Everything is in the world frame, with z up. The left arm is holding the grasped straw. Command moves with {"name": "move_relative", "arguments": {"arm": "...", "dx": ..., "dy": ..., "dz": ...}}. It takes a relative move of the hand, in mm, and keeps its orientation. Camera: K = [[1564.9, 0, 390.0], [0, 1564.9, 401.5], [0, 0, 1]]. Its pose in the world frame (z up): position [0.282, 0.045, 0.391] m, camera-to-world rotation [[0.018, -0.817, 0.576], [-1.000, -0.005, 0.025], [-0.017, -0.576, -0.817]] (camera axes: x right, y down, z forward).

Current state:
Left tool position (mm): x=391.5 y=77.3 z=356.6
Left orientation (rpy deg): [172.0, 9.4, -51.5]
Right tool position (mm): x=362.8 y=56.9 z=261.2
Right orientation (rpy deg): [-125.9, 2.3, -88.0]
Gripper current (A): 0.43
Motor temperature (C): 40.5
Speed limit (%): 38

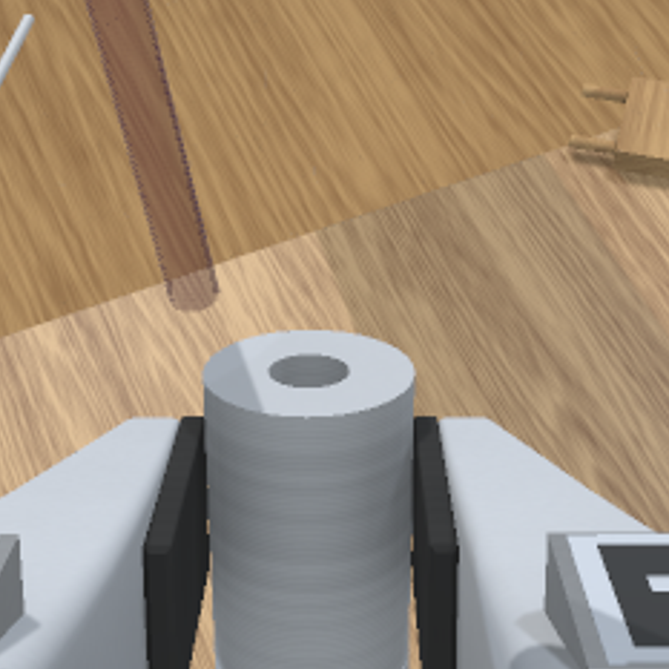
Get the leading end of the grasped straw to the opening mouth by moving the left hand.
{"name": "move_relative", "arguments": {"arm": "left", "dx": -14.6, "dy": -12.9, "dz": 6.7}}
